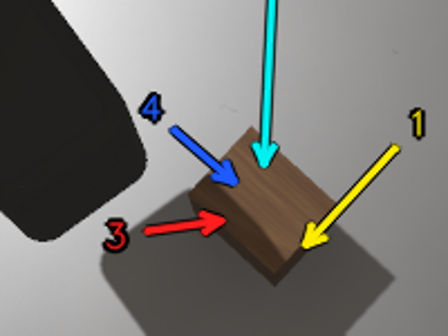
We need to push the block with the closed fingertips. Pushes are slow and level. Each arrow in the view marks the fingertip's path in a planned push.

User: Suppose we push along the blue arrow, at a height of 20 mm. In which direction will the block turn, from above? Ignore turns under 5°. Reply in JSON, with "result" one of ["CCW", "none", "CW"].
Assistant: {"result": "none"}
